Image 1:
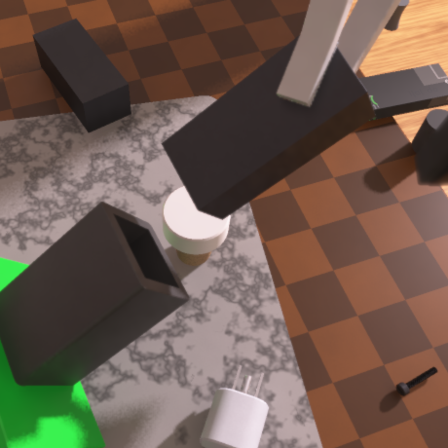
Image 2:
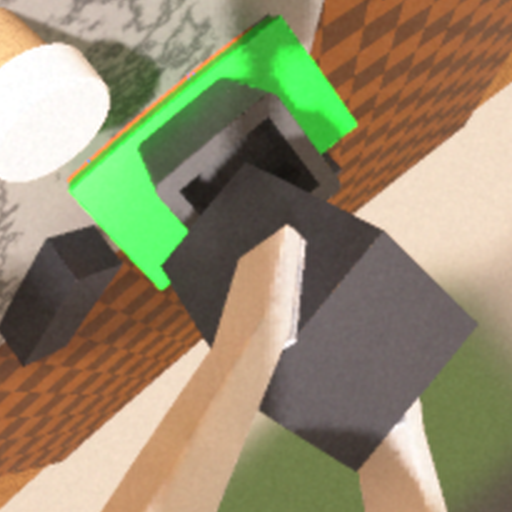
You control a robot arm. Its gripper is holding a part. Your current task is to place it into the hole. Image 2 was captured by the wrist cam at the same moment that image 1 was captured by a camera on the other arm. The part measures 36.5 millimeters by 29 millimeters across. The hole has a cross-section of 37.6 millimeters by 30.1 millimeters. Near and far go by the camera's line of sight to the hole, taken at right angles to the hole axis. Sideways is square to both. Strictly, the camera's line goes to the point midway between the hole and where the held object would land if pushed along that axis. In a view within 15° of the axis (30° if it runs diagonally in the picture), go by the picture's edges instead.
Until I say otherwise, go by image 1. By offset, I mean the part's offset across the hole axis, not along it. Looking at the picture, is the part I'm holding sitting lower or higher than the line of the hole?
higher

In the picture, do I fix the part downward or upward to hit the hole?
Fix it downward in the picture.

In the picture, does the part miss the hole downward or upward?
It misses upward in the picture.

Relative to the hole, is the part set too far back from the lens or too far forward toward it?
Too far back from the lens, 9 mm.

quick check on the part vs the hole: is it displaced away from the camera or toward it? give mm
away from the camera, 9 mm

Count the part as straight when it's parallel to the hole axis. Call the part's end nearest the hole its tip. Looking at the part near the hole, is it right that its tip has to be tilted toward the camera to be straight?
Yes

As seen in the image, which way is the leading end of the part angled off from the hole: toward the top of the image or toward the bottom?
top

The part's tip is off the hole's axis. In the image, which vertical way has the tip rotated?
Up
